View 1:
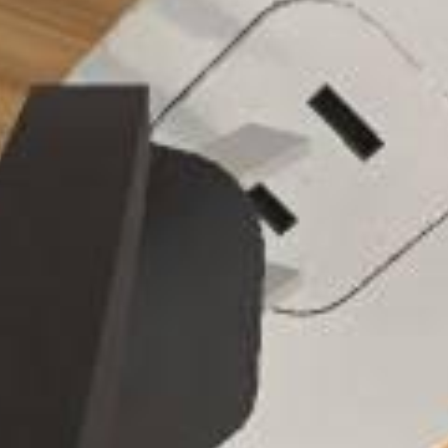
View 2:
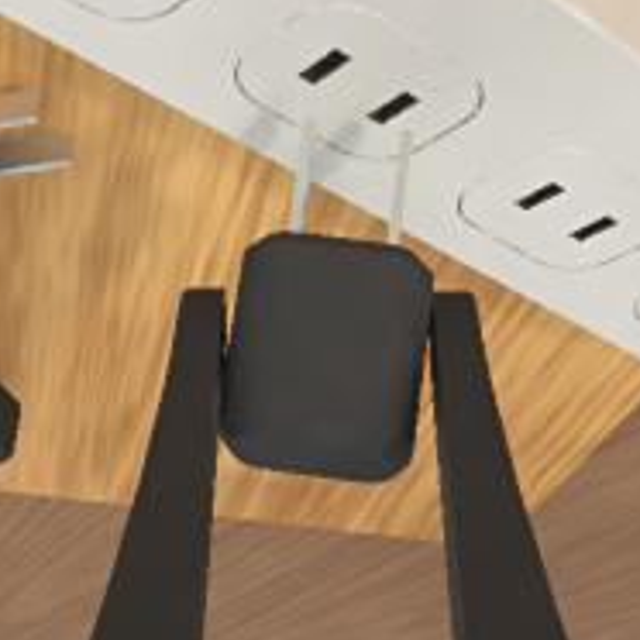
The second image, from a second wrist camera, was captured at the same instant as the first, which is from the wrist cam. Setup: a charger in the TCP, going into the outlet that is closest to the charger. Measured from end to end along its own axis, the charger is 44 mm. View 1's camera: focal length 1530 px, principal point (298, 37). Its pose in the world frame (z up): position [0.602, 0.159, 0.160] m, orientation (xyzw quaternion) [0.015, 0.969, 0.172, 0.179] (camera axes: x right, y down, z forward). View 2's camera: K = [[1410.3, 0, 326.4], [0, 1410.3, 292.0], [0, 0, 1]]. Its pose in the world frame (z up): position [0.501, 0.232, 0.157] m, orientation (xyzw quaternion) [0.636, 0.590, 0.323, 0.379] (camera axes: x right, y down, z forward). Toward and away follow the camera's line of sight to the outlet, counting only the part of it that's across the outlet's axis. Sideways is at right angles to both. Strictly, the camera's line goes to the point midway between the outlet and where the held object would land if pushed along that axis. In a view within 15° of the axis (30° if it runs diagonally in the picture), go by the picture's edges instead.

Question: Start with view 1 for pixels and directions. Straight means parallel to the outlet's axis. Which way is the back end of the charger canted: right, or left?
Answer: It's canted left.
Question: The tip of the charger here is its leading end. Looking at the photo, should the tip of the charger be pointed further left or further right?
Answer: It should be pointed further left.
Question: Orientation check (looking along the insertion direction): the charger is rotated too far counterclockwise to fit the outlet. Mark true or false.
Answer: True
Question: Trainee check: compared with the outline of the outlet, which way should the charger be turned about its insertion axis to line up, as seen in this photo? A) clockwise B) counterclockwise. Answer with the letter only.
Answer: A
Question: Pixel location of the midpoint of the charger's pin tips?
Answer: (278, 203)
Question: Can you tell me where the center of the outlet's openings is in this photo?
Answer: (302, 162)
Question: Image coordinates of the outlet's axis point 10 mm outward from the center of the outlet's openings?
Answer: (263, 208)
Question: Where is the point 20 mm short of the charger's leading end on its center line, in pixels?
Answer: (147, 282)
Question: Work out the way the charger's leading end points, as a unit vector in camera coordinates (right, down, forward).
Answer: [0.50, -0.22, 0.84]
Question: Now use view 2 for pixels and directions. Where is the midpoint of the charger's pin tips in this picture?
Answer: (358, 134)
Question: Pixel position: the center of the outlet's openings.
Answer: (359, 88)
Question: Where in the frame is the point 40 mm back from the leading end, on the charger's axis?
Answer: (317, 426)
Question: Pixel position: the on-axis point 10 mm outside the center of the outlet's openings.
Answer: (357, 148)
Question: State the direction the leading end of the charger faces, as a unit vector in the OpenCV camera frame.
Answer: [0.13, -0.93, 0.34]
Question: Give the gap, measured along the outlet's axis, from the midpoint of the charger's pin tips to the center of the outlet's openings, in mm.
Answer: 8.4 mm
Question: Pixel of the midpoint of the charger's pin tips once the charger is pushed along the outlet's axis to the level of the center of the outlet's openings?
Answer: (360, 84)
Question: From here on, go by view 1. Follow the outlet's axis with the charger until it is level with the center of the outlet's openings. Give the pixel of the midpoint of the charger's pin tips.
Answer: (309, 164)
